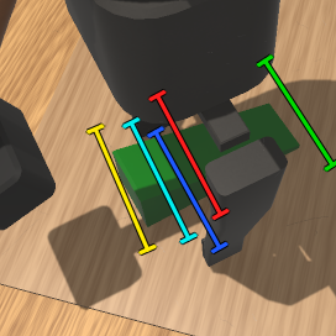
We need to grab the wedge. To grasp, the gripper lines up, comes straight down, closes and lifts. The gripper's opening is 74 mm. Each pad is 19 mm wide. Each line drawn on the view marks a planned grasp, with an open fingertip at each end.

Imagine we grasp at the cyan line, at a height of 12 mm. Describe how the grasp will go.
It's held firmly, and lifts cleanly.
